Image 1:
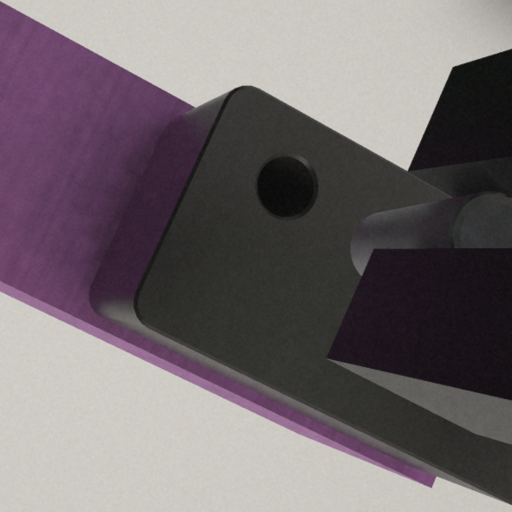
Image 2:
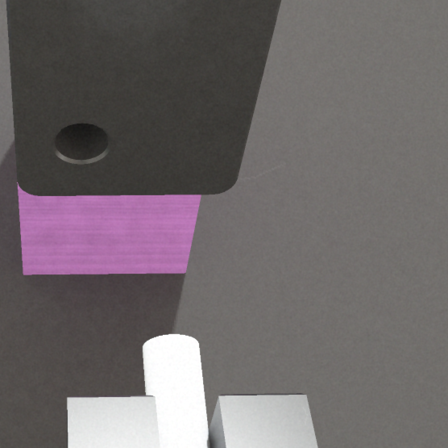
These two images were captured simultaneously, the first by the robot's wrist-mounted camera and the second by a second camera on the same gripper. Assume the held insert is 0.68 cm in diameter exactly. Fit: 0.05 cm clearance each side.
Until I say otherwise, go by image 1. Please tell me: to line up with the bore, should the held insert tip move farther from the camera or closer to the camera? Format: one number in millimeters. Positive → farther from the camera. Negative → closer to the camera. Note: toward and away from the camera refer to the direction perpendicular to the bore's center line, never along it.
+6
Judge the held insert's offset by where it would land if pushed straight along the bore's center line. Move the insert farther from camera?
Yes
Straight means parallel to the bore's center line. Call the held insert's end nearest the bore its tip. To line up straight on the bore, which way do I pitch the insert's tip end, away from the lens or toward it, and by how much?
Toward the lens, 4.0°
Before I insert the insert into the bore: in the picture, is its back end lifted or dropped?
Lifted
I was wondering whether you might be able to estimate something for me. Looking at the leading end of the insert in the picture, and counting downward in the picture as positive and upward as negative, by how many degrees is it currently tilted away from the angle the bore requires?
+2.5°
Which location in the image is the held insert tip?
[385, 249]
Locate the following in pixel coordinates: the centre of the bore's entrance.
[287, 186]
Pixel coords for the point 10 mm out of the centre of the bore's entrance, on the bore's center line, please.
[324, 179]
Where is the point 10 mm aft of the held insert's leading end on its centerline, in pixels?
[443, 242]
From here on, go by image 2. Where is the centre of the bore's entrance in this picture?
[81, 144]
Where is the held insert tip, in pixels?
[170, 346]
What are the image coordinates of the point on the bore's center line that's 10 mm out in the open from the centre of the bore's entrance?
[83, 198]
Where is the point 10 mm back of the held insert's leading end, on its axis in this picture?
[177, 427]
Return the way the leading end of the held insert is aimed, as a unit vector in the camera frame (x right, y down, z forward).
[-0.02, -0.83, 0.56]
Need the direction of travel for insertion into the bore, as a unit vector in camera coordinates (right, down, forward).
[-0.02, -0.78, 0.63]
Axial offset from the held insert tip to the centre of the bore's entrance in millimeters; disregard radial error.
32 mm
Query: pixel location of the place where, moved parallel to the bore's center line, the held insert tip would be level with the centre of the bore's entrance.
[150, 149]
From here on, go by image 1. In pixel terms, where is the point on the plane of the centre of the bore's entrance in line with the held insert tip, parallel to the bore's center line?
[247, 253]
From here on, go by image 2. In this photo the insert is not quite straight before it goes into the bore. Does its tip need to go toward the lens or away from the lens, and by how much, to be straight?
Away from the lens, 4.7°
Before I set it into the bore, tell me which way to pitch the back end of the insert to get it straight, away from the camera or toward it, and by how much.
Toward the camera by 4.7°
